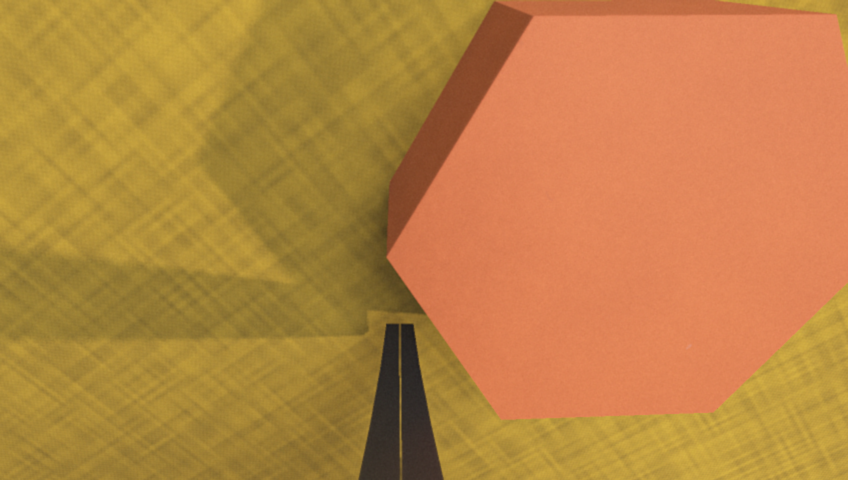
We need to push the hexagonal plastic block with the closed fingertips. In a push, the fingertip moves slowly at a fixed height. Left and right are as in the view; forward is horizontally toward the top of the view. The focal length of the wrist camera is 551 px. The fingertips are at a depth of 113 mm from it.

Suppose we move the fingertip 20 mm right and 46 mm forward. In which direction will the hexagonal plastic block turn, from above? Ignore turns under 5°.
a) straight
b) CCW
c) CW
c
